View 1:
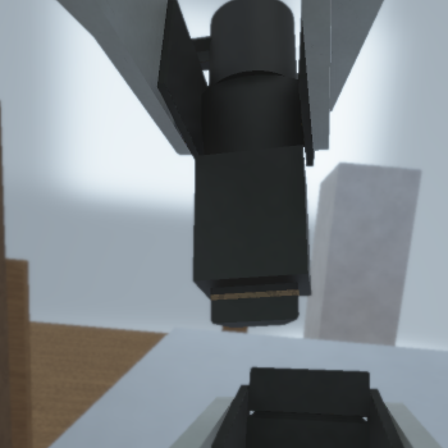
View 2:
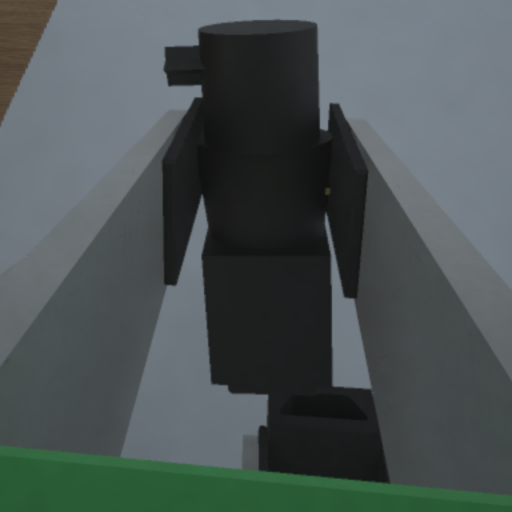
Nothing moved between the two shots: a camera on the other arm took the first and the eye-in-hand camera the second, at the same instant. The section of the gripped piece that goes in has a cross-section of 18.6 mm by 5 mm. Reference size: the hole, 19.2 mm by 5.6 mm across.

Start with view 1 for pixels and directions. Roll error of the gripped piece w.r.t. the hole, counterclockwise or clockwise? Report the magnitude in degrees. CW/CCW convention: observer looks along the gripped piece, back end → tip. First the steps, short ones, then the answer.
Across its tip, its midline runs from [216, 326] to [296, 321]
Matched to the hole, that would run from [216, 325] to [296, 322]
So it's rolled about 1° clockwise
=> clockwise, 1°
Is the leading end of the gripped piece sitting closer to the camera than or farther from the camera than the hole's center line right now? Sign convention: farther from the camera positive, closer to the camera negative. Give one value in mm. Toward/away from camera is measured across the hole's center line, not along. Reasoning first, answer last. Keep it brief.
View 1: tip at [256, 324], hole at [309, 371]
View 2: tip at [272, 384], hole at [322, 405]
Let g be the gap along the axis, d the offset away from view 1's camera, and s the offset to the right in view 1
s ≈ -11.8 mm
In view 1 it looks 9.6 mm out along the axis: 0.99 g - 0.12 d - 0.01 s = 9.6
In view 2 it looks 1.4 mm out along the axis: 0.65 g + 0.73 d + 0.22 s = 1.4
Solving: g = 9.2 mm, d = -2.8 mm
=> -2.8
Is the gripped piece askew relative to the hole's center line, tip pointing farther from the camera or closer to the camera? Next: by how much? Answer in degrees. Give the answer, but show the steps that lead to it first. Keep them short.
Tip at [256, 324]
50 mm back along its center line: [253, 117]
If it were straight, that would be at [268, 116]
The difference has a component of 1.4 px farther from the camera
At about 2.93 px/mm, that's 1.4 / 2.93 = 0.5 mm
Its back end leans asin(0.5 / 50) = 1° that way, so its tip points closer to the camera
=> closer, 1°
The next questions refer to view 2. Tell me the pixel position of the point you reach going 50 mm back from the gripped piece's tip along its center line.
[263, 165]
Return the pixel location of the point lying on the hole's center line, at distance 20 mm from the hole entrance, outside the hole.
[328, 329]
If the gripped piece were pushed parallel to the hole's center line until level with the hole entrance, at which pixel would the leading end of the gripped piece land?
[271, 419]
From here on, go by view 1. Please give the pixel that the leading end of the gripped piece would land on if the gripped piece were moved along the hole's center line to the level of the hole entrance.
[253, 367]
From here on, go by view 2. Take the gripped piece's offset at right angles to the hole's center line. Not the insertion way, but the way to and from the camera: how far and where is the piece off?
5.4 mm too close to the camera
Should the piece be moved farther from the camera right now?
Yes
